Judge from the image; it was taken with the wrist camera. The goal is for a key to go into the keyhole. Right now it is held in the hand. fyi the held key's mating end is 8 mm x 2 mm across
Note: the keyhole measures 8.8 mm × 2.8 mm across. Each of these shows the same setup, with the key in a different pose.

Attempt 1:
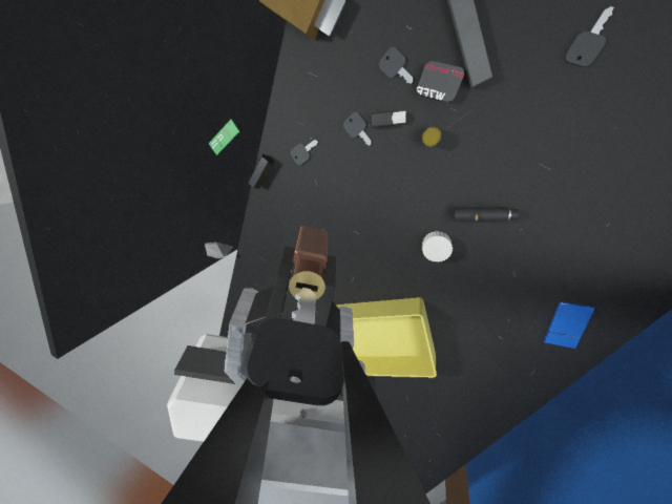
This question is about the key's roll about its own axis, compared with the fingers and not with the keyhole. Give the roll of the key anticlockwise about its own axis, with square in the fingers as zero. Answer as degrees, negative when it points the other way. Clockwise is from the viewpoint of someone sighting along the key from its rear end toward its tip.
-13
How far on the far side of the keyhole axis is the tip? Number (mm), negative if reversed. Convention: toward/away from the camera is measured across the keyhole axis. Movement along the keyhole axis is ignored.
0
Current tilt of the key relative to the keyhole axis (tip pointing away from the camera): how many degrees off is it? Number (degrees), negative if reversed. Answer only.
0
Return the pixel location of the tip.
[305, 290]
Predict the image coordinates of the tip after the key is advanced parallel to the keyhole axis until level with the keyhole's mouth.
[306, 286]
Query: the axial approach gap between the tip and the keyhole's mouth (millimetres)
3 mm

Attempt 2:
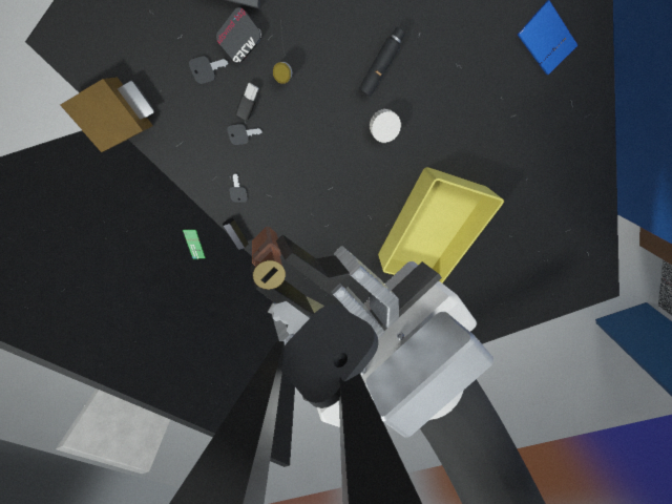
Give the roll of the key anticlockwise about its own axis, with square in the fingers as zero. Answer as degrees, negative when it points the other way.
34
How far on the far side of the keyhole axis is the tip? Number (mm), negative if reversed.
2
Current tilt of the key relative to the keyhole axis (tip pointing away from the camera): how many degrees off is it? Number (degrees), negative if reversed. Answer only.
6
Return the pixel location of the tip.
[275, 308]
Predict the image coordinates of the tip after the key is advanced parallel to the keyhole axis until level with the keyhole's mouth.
[271, 278]
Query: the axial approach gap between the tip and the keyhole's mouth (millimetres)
24 mm
